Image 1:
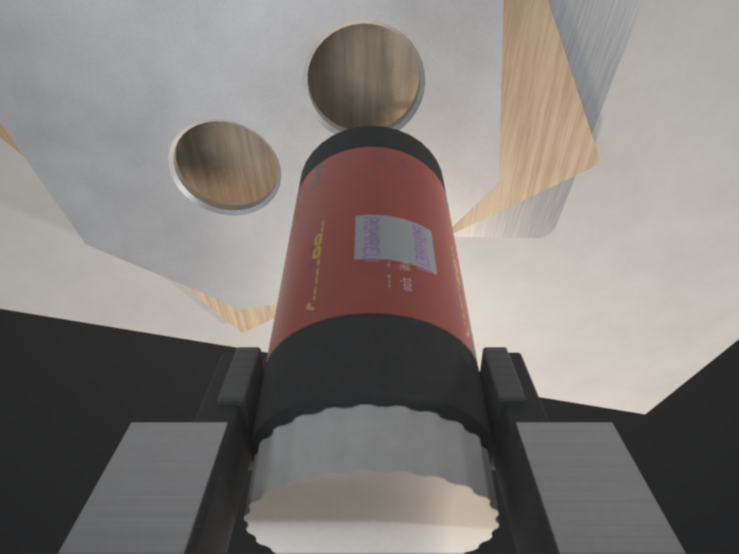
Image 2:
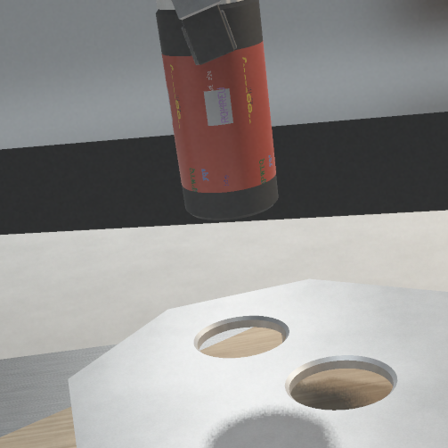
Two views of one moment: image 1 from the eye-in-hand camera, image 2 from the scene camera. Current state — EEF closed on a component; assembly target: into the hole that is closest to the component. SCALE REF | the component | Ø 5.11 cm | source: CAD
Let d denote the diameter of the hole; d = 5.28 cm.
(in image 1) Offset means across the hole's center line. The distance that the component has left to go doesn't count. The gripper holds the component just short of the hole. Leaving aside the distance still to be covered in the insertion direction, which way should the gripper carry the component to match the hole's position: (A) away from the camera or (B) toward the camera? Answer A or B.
B

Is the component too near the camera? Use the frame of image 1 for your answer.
No

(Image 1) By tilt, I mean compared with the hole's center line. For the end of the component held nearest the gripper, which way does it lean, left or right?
left

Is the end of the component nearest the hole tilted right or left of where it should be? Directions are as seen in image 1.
right
